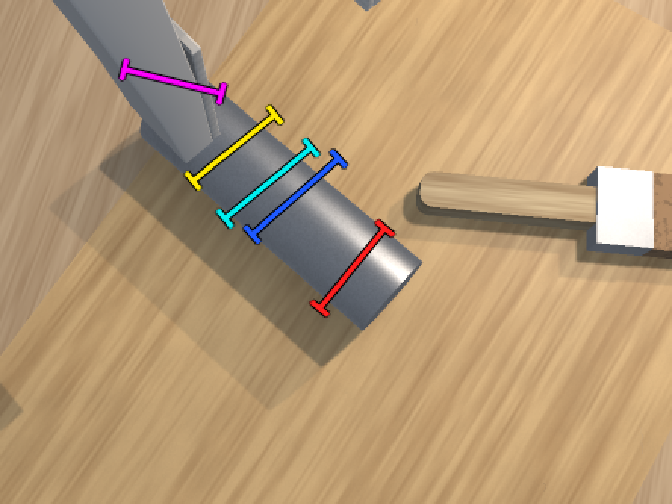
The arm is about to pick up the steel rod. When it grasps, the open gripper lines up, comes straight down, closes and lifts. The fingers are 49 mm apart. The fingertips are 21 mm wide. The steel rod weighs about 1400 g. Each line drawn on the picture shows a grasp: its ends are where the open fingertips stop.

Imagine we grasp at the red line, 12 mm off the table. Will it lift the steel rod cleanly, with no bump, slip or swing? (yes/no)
no
